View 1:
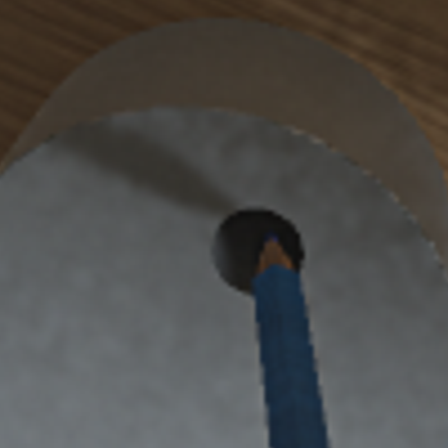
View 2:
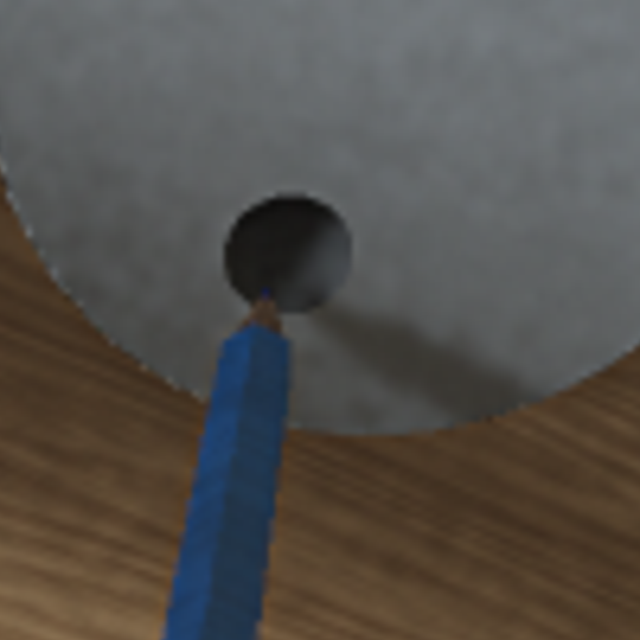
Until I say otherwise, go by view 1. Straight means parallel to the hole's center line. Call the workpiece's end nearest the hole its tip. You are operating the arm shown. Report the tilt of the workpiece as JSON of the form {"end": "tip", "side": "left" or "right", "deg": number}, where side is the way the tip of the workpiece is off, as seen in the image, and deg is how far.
{"end": "tip", "side": "left", "deg": 8}
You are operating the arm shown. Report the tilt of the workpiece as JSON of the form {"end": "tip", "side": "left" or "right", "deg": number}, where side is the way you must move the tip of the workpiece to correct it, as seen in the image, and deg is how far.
{"end": "tip", "side": "right", "deg": 8}
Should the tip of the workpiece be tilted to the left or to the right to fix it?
The tip should be tilted to the right.
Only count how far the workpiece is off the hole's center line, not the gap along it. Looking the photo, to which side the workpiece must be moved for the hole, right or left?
Left
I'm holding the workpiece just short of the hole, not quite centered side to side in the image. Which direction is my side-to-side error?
Rightward.
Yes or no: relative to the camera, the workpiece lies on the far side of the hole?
No
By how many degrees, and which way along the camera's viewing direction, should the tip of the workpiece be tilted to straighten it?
2° away from the camera
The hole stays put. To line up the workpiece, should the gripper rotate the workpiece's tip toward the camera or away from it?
Rotate the tip 2° away from the camera.
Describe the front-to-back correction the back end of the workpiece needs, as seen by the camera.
Leaning toward the camera
